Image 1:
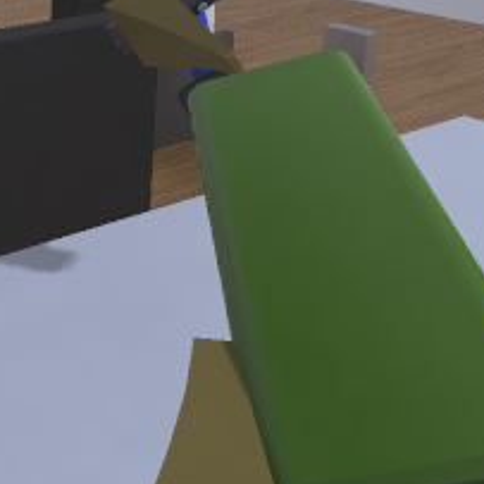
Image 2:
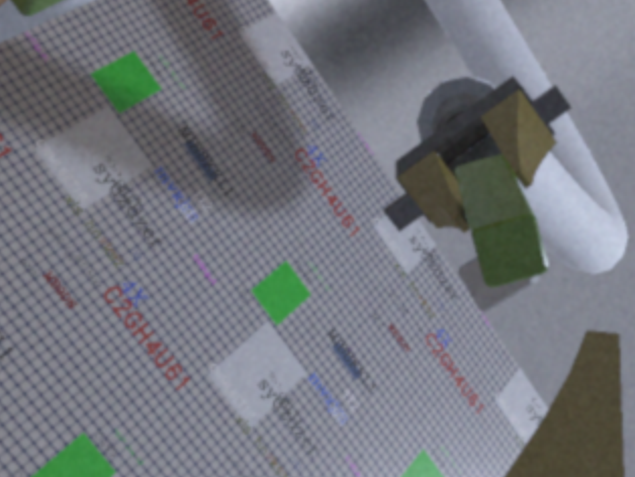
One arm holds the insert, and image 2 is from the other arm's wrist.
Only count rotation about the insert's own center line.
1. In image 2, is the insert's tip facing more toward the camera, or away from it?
toward
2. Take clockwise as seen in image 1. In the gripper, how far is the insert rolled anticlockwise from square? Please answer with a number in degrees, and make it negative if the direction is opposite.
21
